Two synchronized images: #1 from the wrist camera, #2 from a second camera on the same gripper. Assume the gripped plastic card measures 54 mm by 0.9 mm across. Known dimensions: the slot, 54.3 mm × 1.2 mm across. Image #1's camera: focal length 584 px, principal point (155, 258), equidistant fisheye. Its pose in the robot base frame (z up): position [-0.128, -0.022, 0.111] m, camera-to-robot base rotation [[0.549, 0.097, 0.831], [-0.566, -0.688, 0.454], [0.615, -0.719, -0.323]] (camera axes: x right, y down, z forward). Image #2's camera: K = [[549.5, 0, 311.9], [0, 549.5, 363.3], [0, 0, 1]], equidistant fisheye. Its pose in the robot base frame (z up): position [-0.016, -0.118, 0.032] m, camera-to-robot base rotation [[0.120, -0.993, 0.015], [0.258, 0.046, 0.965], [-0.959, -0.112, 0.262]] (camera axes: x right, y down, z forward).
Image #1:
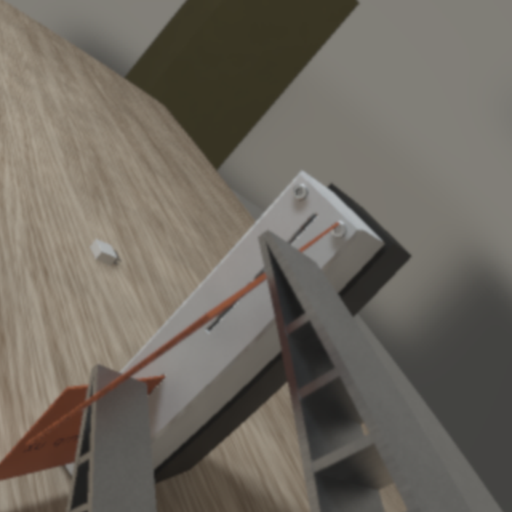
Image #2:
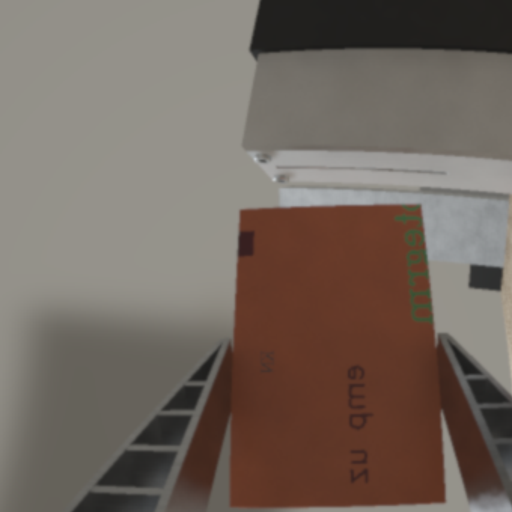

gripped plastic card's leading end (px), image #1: (269, 275)
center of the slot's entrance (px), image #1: (260, 274)
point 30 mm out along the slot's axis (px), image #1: (219, 267)
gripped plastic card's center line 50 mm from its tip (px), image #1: (194, 328)
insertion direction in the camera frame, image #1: [0.55, 0.10, 0.83]
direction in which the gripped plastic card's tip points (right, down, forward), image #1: [0.50, -0.21, 0.84]
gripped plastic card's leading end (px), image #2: (330, 205)
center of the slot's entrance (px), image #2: (359, 168)
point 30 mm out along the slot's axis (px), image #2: (349, 260)
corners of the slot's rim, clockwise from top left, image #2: (280, 166), (442, 172), (442, 173), (281, 168)
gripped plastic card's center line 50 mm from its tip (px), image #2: (335, 367)
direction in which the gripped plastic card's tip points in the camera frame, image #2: [-0.01, -0.95, 0.30]
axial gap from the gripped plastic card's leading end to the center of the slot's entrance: 15 mm
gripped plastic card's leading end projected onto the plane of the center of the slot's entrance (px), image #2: (336, 158)
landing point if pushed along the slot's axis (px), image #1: (287, 278)
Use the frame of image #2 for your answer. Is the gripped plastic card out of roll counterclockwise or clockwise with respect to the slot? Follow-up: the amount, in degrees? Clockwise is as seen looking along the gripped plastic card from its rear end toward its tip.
clockwise, 12°
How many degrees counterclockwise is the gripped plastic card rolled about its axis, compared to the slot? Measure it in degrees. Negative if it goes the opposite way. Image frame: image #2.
-12
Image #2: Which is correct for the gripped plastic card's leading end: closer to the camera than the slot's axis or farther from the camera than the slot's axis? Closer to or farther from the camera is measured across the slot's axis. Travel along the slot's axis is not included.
closer
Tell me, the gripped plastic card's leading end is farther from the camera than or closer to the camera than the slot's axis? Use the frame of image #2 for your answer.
closer
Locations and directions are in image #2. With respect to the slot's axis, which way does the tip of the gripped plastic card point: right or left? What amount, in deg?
left, 8°
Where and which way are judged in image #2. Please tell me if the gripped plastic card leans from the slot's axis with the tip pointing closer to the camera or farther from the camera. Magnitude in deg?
farther, 16°
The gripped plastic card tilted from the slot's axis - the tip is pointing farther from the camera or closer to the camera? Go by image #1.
farther
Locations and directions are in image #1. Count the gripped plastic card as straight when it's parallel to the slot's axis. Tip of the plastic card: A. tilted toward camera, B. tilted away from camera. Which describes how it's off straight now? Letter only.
B
